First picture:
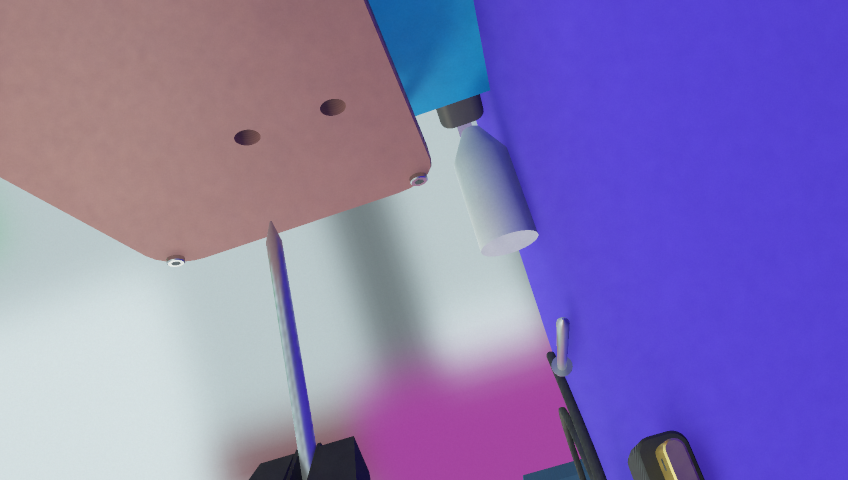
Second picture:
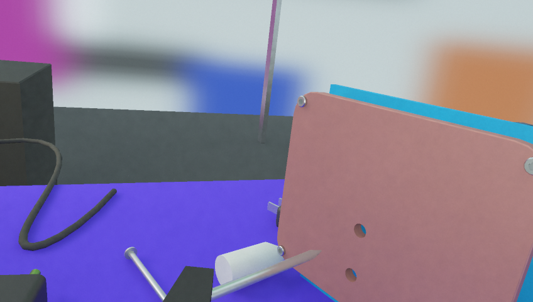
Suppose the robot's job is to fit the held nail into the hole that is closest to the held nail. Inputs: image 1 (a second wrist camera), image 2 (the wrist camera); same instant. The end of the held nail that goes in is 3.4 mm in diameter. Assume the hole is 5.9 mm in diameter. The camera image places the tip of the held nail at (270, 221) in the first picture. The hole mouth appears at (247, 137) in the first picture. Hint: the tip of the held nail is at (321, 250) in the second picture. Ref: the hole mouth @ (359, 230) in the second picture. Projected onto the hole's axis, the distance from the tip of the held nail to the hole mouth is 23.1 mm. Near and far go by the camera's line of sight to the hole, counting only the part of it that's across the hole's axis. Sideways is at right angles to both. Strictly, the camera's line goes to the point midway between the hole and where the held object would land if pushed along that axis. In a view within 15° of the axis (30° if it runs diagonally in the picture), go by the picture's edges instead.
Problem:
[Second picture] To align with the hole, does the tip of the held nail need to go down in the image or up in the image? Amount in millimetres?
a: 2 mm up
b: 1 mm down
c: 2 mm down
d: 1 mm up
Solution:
a
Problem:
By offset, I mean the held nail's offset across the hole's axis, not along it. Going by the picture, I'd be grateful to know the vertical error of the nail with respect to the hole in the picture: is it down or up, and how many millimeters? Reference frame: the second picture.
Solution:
Down, 2 mm
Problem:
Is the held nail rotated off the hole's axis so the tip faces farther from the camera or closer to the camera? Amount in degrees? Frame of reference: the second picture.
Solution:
0°
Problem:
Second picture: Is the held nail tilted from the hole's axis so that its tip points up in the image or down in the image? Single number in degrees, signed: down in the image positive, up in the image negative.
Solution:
0
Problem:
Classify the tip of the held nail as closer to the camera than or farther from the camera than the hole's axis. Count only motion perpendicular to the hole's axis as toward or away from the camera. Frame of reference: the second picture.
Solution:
farther
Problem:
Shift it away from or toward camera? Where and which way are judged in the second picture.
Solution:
Toward
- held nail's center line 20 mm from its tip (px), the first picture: (284, 308)
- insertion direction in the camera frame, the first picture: [-0.24, -0.88, 0.41]
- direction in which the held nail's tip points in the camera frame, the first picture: [-0.24, -0.88, 0.41]
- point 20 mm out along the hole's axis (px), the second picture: (327, 243)
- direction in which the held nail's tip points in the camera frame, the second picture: [0.76, -0.10, 0.64]
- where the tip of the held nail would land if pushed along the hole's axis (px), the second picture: (358, 235)
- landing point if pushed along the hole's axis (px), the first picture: (256, 134)
